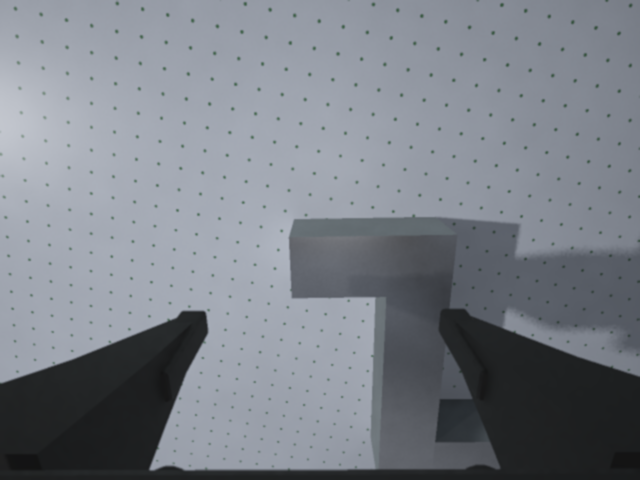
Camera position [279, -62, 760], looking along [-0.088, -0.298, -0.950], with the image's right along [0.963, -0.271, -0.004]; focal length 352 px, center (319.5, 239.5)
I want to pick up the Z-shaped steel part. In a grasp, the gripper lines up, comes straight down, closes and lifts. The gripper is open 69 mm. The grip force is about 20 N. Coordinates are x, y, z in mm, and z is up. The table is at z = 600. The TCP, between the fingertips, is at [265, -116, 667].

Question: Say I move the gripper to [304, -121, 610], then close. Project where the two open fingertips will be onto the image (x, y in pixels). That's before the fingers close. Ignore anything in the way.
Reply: [333, 243] and [488, 242]

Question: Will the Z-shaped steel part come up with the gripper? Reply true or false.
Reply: false

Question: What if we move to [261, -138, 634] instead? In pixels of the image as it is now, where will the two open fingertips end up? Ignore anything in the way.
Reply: [245, 325] and [413, 324]

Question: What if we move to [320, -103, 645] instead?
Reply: [368, 216] and [575, 214]
